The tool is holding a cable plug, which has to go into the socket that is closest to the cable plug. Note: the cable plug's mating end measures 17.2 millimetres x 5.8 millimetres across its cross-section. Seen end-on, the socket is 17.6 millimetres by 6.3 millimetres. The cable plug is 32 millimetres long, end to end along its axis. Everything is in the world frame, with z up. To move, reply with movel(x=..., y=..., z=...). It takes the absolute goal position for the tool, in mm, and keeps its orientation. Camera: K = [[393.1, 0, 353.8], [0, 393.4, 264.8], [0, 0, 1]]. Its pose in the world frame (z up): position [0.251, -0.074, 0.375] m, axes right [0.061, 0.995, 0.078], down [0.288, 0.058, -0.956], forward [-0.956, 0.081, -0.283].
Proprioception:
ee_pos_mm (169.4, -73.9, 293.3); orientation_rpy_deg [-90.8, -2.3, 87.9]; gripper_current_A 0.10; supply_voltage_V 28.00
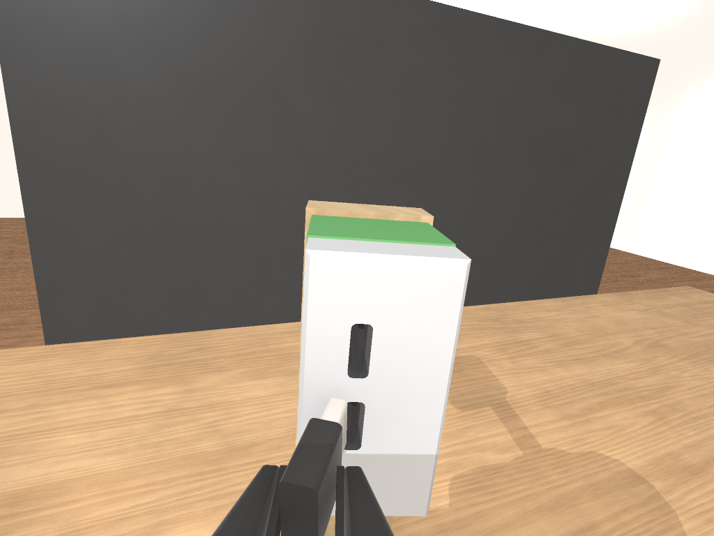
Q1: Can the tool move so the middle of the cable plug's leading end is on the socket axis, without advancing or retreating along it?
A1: movel(x=169.4, y=-68.8, z=289.8)
